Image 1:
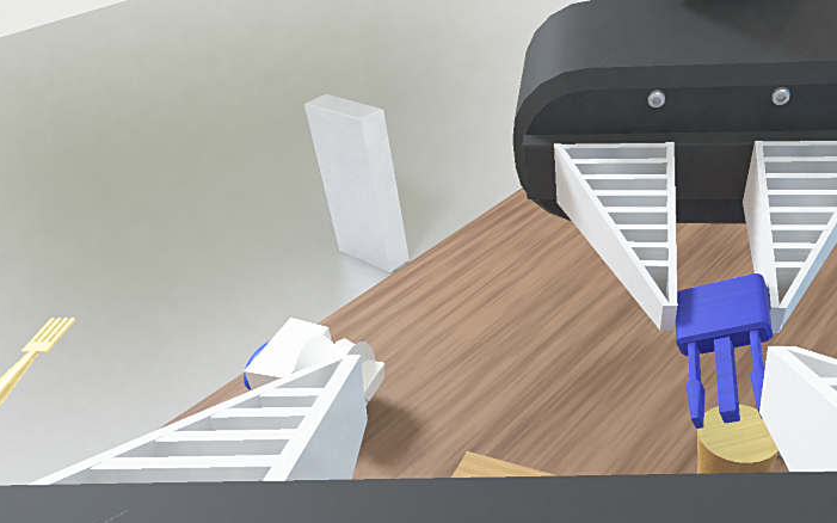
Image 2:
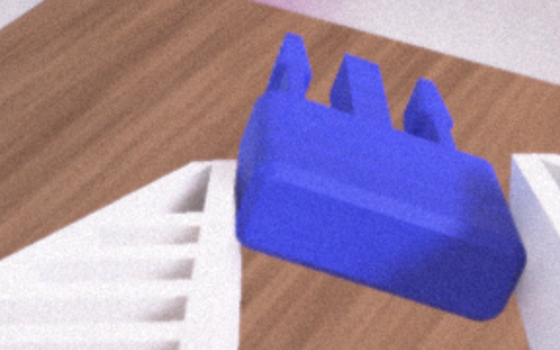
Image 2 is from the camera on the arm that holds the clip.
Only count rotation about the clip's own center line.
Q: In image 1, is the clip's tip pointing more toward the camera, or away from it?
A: toward

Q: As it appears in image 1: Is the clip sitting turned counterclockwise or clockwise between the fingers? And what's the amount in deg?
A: counterclockwise, 21.0°

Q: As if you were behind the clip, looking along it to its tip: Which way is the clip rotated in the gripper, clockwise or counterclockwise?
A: clockwise

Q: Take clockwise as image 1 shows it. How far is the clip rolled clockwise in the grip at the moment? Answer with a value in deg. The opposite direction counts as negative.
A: -21.0

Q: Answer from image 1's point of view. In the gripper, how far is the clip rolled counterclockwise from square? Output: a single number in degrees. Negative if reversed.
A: 21.0
